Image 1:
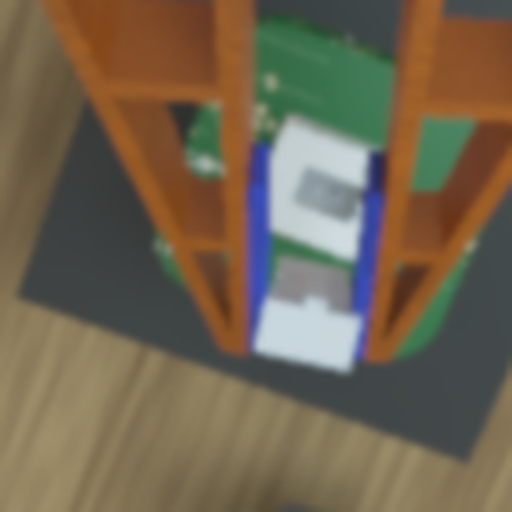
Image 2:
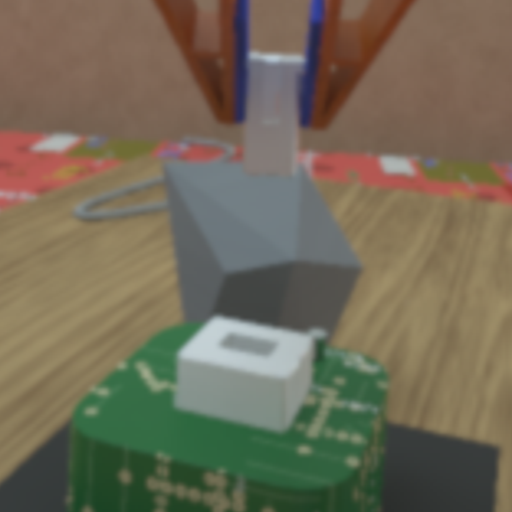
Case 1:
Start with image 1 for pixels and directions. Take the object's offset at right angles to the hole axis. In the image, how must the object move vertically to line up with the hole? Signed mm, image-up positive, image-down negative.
+5.4 mm

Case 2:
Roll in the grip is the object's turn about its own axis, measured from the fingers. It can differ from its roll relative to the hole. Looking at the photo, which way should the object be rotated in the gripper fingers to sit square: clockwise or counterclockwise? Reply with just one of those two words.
counterclockwise

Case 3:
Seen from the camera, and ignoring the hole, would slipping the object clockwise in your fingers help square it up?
No

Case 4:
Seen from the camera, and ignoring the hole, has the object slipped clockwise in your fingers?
Yes

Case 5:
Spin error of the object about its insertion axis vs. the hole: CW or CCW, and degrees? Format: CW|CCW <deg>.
CCW 8

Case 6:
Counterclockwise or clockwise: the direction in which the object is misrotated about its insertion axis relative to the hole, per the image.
counterclockwise

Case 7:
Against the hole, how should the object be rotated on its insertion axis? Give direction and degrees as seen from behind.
Clockwise 8°

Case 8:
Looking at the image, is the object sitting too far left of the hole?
Yes
